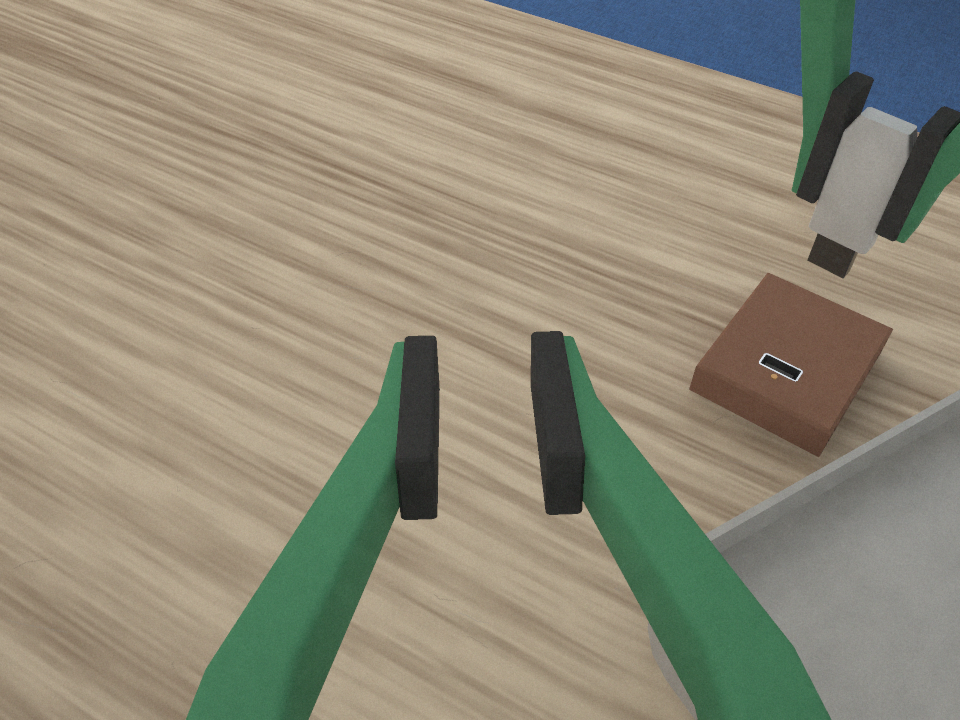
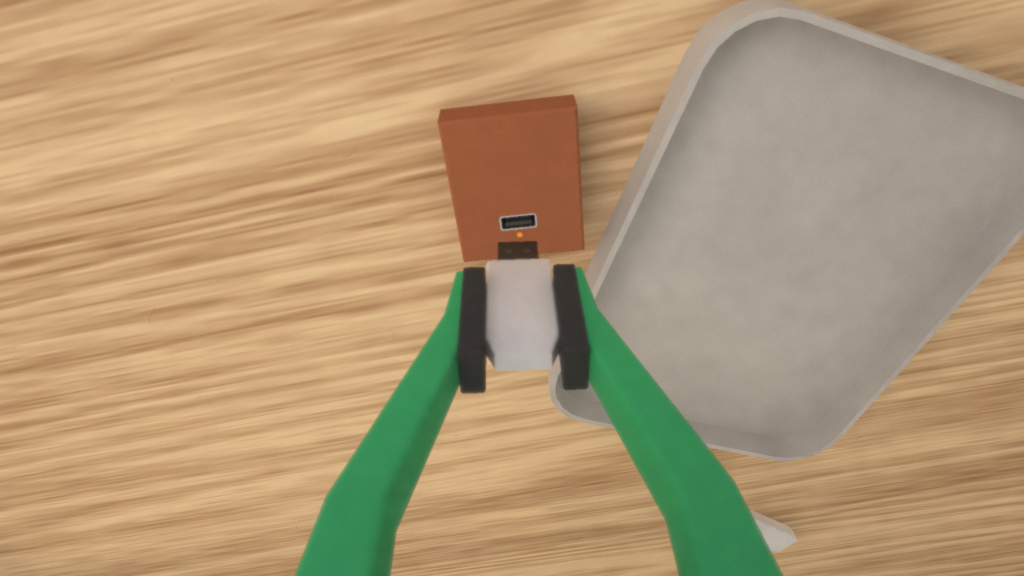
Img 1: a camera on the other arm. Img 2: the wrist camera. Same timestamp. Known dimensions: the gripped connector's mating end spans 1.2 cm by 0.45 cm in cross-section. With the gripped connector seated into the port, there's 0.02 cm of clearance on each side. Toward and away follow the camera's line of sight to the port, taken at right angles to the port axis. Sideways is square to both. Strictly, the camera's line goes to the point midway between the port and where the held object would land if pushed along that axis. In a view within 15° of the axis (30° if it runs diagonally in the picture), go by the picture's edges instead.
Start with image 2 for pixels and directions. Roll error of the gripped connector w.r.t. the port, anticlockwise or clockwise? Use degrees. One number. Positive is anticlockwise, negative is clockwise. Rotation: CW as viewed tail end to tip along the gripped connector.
-4.7
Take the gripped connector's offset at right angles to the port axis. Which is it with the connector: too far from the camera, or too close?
Too close to the camera, 11.6 mm.
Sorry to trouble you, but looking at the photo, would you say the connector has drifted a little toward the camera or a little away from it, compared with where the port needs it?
toward
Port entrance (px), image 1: [780, 367]
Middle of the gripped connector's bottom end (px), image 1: [828, 266]
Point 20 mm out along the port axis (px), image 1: [797, 325]
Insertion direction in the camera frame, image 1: [-0.01, 0.65, 0.76]
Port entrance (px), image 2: [518, 222]
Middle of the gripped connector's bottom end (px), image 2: [517, 247]
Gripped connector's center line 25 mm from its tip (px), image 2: [520, 295]
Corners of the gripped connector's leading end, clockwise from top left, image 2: [497, 241], [537, 240], [537, 252], [498, 254]
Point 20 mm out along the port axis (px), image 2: [520, 251]
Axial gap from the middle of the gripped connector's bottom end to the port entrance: 36.0 mm
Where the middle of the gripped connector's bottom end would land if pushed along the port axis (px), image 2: [514, 193]
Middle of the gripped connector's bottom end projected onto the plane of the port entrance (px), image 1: [795, 345]
